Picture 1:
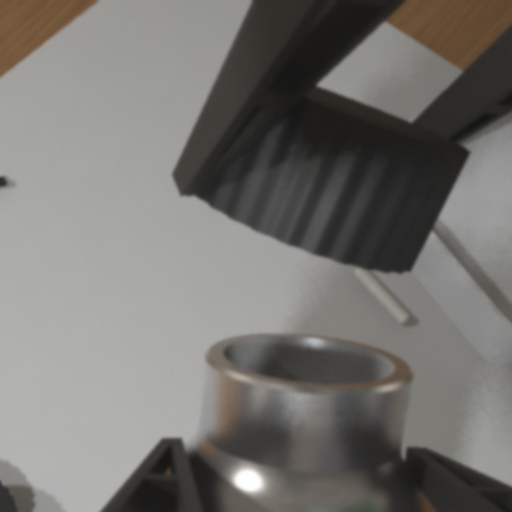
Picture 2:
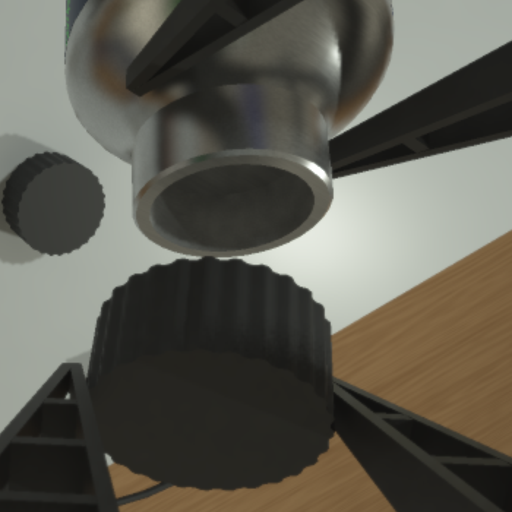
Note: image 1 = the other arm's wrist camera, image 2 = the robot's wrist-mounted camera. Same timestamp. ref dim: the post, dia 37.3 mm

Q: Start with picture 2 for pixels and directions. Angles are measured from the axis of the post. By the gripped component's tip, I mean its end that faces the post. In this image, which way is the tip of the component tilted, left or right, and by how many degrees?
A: Right, 4.7 degrees
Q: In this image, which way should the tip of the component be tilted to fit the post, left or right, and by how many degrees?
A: Left, 4.7 degrees
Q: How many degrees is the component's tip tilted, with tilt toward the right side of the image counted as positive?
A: 4.7°
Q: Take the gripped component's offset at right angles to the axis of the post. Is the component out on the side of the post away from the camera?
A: Yes
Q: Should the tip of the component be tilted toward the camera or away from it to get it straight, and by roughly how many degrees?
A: Toward the camera, 16.7°
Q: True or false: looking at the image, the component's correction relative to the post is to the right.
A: True
